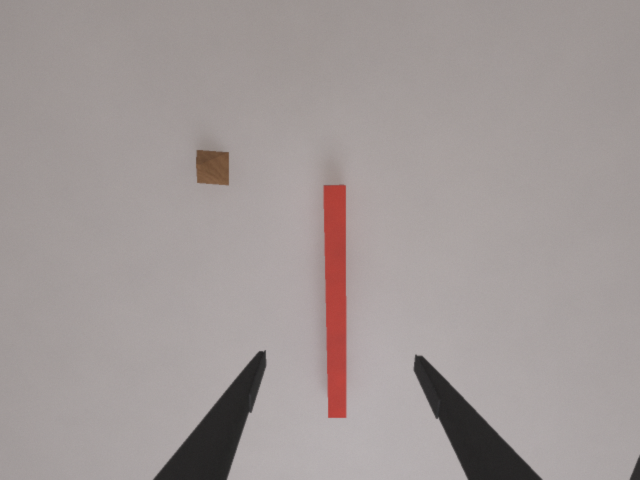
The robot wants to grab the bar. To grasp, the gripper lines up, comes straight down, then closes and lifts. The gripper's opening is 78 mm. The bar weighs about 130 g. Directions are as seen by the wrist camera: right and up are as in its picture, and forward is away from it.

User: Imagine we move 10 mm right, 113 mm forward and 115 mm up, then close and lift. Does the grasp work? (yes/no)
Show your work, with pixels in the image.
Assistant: Open fingertips: (300, 184) and (383, 185)
Their height above the table: 7 mm
Way in: clear.
The fingers overlap it by 23 mm from their tips.
Width at the pads: 18 mm
Once gripped, the pads press on it head-on.
Weight: about 130 g
Center of mass: (335, 306), 119 mm horizontally from the middle of where it's gripped
The pads can hold that.
Answer: yes
